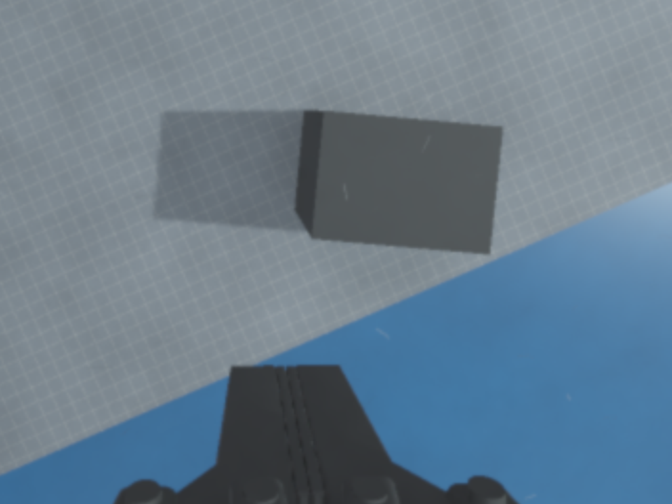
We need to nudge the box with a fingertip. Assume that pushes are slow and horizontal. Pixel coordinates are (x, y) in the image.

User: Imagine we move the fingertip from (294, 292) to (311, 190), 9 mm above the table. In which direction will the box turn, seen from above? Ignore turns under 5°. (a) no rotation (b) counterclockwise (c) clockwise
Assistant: c

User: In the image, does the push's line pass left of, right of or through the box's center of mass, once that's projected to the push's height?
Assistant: Left of it

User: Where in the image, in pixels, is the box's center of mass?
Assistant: (385, 173)

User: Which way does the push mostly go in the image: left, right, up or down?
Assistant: up
